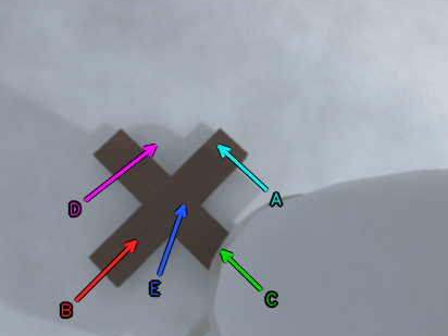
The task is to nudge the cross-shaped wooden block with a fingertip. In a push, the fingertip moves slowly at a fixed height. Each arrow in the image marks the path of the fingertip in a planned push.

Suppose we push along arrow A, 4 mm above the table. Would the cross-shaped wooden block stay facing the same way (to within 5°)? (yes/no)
no
